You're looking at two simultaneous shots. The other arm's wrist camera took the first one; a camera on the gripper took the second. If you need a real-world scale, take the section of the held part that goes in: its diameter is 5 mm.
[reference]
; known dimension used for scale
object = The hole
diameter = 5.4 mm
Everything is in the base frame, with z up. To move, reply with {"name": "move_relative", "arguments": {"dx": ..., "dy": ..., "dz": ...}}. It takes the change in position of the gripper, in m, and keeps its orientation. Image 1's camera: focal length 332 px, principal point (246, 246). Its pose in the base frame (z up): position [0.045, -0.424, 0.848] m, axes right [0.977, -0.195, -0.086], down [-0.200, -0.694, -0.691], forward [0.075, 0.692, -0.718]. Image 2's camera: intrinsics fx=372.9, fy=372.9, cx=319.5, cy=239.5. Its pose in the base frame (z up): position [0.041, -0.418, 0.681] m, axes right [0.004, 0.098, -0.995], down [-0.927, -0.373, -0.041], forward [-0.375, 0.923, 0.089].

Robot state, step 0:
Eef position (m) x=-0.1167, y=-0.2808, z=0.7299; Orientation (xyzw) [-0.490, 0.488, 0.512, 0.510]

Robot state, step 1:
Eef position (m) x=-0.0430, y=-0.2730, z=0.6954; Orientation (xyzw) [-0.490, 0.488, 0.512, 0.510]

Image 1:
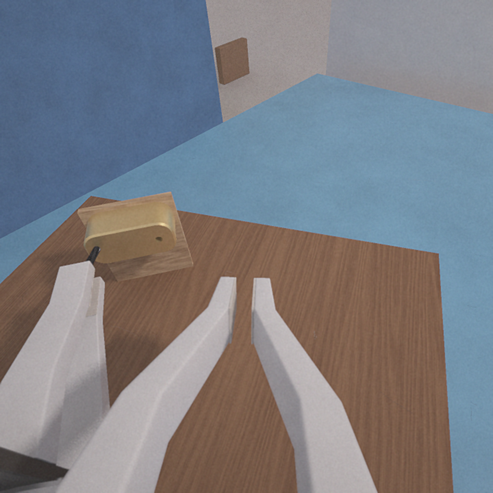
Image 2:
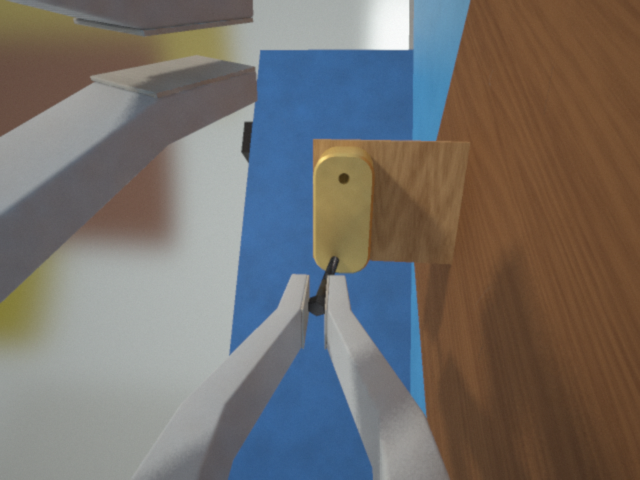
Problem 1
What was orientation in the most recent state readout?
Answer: [-0.490, 0.488, 0.512, 0.510]

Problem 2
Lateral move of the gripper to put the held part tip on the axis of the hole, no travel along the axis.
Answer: {"name": "move_relative", "arguments": {"dx": 0.0421, "dy": 0.0000, "dz": -0.0035}}
